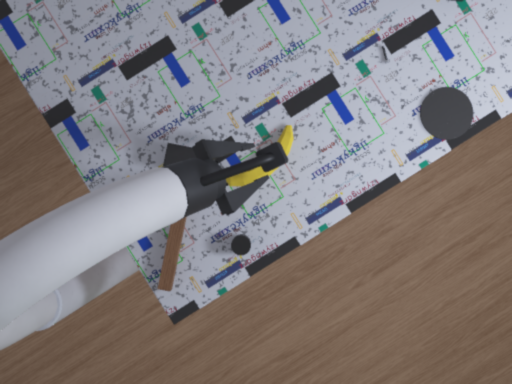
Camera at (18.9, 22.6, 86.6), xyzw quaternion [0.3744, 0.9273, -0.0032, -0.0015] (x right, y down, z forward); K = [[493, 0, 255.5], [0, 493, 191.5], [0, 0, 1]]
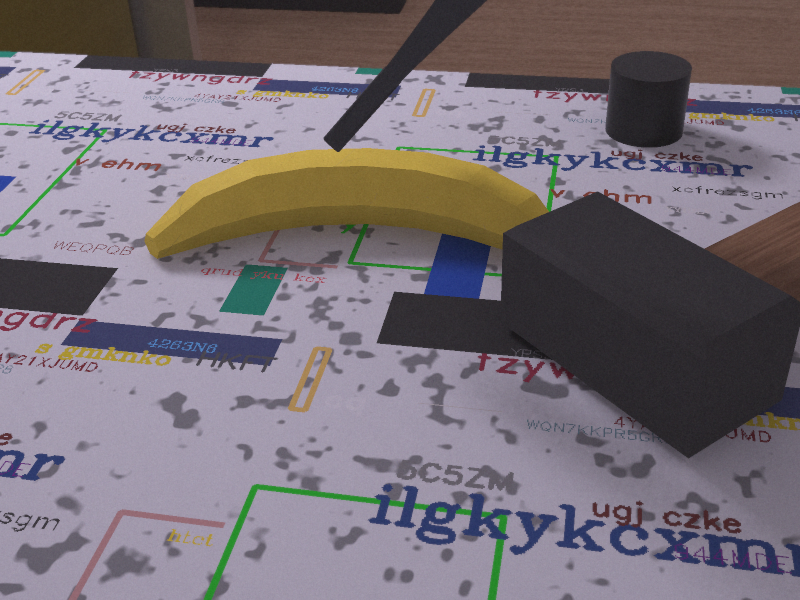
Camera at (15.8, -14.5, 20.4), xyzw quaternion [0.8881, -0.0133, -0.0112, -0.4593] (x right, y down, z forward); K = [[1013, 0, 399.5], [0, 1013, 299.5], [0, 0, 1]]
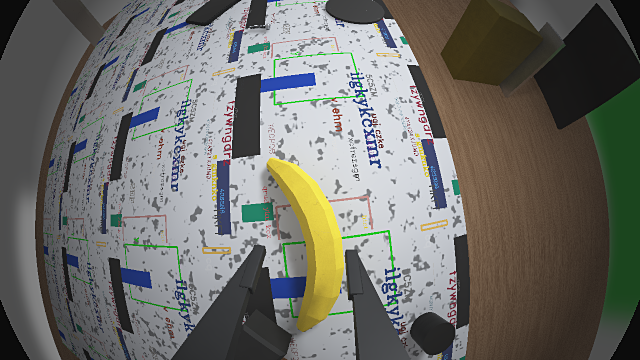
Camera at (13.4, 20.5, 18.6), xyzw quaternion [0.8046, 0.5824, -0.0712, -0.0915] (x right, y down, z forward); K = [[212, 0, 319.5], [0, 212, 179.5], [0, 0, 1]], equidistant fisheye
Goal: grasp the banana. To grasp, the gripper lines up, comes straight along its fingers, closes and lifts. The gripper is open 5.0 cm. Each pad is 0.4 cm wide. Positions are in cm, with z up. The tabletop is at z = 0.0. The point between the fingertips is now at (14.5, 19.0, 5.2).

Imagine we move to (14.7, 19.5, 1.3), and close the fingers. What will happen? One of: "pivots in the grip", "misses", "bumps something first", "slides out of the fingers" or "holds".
holds
